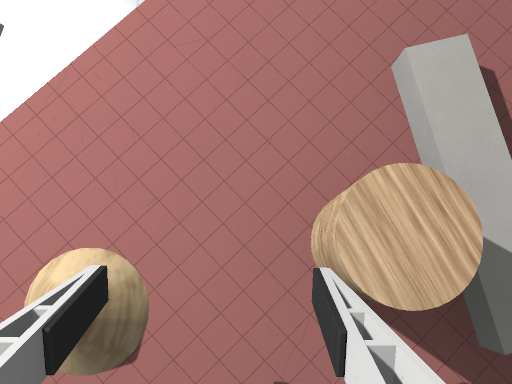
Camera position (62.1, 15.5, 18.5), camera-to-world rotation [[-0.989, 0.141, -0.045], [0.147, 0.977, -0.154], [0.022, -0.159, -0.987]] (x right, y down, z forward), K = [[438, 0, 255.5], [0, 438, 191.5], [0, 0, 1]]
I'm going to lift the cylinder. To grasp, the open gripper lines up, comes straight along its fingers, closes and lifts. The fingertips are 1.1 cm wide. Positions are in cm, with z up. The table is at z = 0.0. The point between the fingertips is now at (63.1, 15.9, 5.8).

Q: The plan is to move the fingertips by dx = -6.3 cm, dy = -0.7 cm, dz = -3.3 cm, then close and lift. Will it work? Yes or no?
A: Yes

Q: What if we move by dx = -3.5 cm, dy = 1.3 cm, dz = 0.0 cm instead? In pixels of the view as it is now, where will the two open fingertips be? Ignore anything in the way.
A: (236, 309) and (439, 311)

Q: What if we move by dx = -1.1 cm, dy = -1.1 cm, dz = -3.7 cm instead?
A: (167, 243) and (322, 245)

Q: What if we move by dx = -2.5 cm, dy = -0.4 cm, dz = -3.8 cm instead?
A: (205, 257) and (360, 259)

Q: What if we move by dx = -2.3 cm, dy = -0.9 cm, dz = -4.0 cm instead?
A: (200, 244) and (352, 246)

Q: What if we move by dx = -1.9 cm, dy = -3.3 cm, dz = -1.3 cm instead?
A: (167, 169) and (345, 172)

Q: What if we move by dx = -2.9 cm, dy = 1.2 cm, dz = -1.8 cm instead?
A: (219, 303) and (396, 305)
